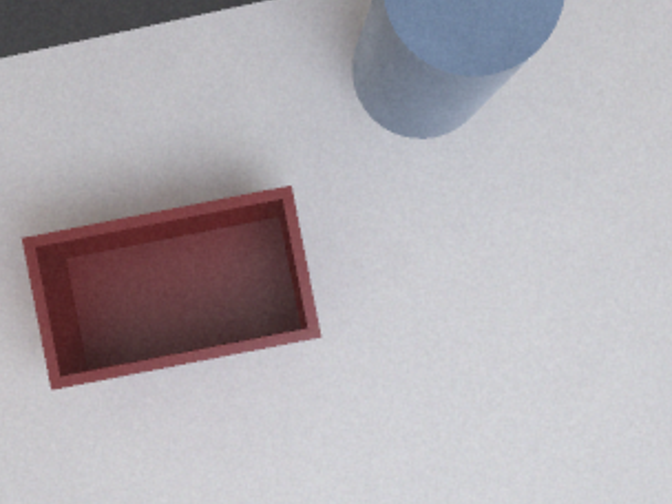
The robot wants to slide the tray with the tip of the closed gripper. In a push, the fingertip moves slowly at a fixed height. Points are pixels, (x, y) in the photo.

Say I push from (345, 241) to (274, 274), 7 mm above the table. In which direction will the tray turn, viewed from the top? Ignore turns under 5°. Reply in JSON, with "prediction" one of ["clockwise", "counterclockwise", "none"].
{"prediction": "none"}
